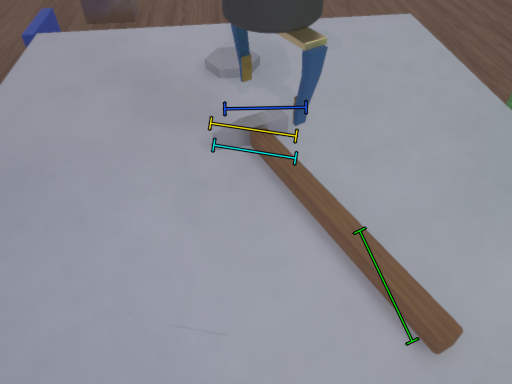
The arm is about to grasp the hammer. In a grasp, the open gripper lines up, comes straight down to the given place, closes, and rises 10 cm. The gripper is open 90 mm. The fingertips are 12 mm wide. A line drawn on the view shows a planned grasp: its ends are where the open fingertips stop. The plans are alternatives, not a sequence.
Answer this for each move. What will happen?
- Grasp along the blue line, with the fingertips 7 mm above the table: The fingers miss it, and close on air.
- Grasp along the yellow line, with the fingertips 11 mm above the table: It's held firmly, and lifts cleanly.
